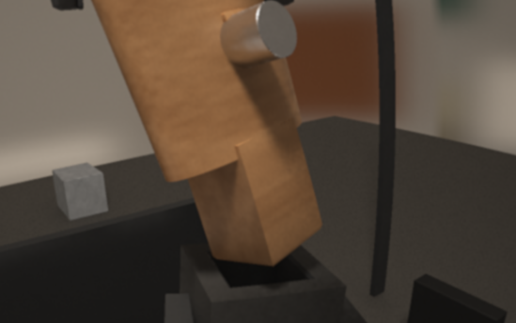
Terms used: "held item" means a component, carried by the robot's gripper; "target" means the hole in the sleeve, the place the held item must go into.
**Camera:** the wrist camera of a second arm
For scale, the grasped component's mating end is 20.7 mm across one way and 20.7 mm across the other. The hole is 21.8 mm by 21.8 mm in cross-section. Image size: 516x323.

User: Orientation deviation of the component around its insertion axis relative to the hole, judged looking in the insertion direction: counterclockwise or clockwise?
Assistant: counterclockwise
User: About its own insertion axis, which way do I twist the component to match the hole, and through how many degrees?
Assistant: Clockwise, through 28.4 degrees.
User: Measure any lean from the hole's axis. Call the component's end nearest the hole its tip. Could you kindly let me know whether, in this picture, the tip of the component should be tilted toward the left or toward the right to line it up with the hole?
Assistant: The tip should be tilted toward the left.
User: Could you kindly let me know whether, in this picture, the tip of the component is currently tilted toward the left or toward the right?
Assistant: The tip is tilted toward the right.
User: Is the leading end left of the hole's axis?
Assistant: no
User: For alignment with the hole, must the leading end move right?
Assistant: no
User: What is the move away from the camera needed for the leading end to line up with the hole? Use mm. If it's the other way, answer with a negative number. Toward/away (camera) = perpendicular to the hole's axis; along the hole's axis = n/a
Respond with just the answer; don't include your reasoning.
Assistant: +4.9
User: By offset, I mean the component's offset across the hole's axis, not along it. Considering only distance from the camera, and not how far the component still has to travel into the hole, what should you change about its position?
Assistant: Move it farther from the camera
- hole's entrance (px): (258, 264)
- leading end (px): (268, 244)
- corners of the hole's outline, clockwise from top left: (209, 252), (279, 246), (311, 277), (231, 286)
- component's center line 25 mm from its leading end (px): (241, 151)
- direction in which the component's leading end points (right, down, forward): [0.32, 0.93, 0.16]
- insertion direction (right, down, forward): [0.00, 0.97, 0.24]
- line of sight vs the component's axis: 68.6 deg
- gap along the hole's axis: 8.1 mm
